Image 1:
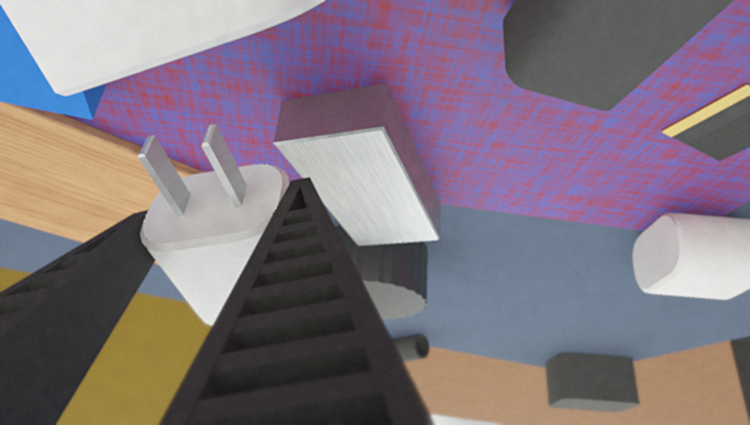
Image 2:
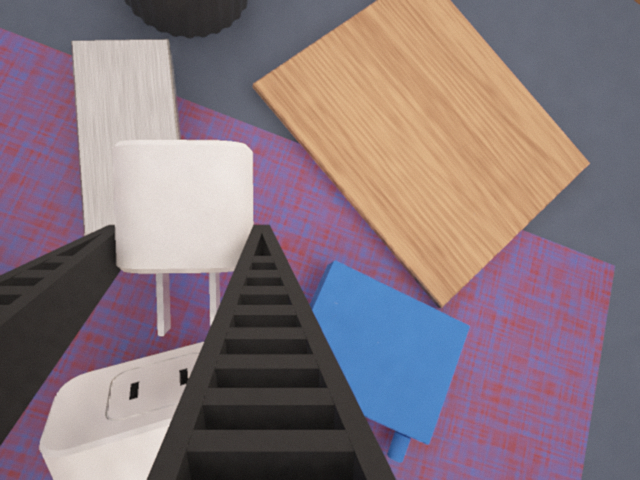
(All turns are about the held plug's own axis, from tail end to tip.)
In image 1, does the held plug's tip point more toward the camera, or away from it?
toward
